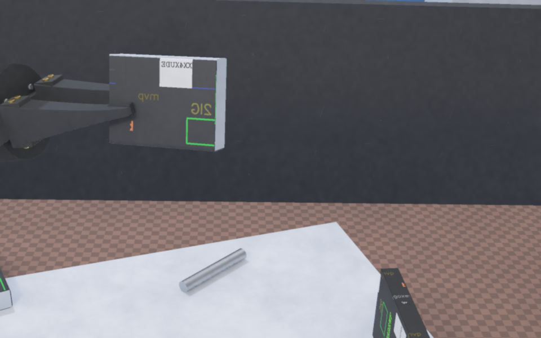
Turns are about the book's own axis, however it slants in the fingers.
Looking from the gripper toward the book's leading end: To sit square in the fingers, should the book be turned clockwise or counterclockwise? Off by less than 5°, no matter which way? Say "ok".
clockwise
